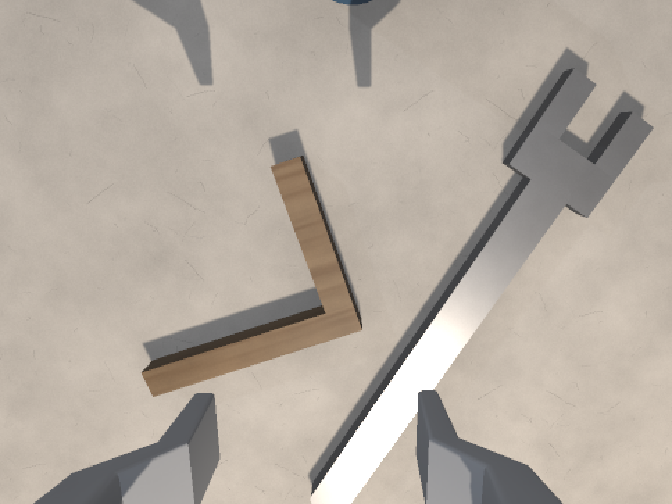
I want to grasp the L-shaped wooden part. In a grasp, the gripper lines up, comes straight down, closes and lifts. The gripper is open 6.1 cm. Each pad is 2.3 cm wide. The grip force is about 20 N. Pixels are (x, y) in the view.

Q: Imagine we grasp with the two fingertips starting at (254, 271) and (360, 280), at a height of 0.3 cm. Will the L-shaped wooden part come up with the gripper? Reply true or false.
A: true
